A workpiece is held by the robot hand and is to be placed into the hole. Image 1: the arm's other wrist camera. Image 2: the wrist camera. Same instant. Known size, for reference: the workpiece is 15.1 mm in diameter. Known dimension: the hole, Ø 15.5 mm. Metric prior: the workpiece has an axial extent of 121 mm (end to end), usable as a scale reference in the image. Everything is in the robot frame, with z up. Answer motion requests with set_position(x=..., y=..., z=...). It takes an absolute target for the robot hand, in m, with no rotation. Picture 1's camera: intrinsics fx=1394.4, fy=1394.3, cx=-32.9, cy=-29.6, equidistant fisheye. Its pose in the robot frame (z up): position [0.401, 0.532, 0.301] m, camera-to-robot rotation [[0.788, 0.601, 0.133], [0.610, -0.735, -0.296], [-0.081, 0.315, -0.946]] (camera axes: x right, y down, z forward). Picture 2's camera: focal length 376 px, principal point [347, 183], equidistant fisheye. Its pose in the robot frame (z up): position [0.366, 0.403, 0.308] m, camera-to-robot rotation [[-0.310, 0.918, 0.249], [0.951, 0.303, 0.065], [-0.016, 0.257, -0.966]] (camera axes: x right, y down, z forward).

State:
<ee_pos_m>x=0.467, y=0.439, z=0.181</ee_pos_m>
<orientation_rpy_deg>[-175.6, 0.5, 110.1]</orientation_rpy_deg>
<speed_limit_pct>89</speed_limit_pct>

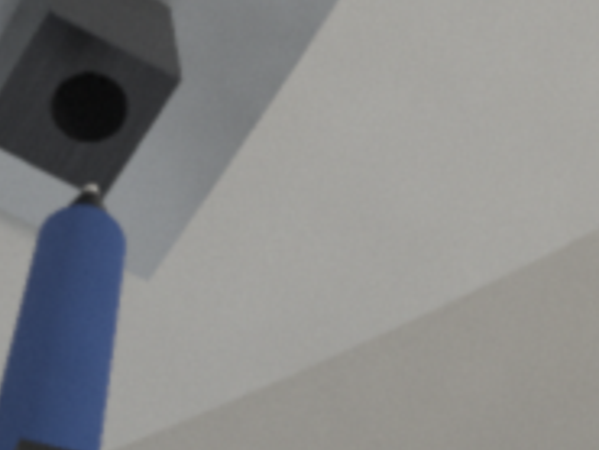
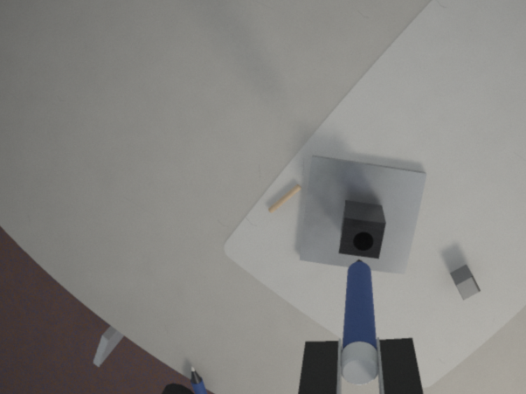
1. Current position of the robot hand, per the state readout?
x=0.467, y=0.439, z=0.181
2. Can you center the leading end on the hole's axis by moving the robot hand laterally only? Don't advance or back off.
set_position(x=0.464, y=0.442, z=0.181)
